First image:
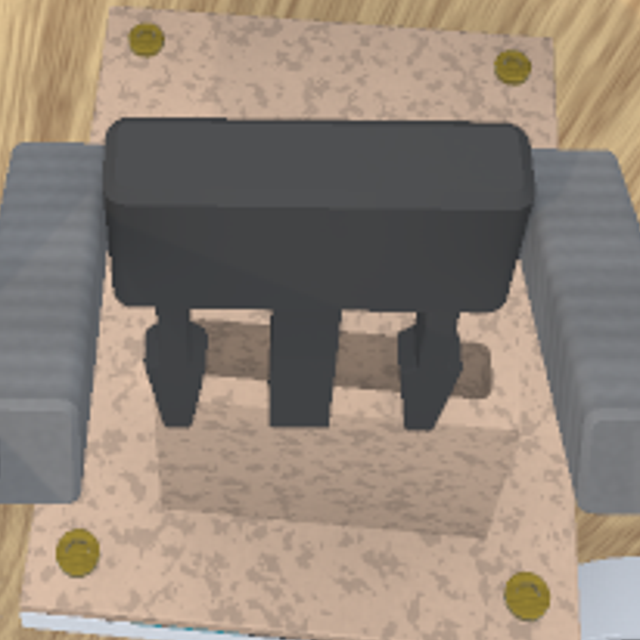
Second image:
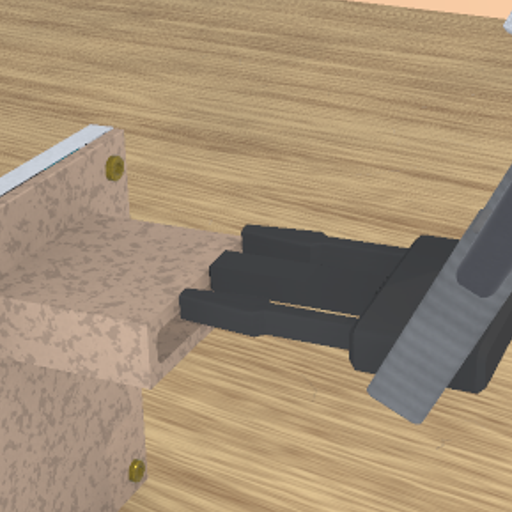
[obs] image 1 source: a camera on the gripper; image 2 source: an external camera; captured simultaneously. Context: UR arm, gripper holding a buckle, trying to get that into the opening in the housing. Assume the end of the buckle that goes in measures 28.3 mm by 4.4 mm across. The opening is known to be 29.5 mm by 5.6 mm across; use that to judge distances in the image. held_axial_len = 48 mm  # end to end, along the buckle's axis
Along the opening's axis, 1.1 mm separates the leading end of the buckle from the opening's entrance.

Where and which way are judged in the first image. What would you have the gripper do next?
Roll the buckle 4° clockwise, as seen from its tail end. Move the buckle 3.4 mm right and 5.7 mm to the far side. Then guide it straight in.
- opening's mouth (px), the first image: (338, 358)
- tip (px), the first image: (297, 406)
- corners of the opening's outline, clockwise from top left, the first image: (189, 317), (491, 343), (492, 400), (183, 373)
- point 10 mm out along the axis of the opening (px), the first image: (343, 314)
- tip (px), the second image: (215, 269)
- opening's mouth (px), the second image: (201, 309)
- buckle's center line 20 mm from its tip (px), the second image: (333, 289)
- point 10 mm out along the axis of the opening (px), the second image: (258, 319)
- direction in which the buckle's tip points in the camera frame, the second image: [-0.90, -0.15, 0.42]
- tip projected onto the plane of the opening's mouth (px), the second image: (209, 268)
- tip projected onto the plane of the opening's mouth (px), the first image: (297, 411)
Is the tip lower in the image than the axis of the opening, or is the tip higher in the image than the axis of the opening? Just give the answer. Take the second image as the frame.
higher
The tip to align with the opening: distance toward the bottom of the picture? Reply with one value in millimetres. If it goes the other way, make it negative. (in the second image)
+6.6
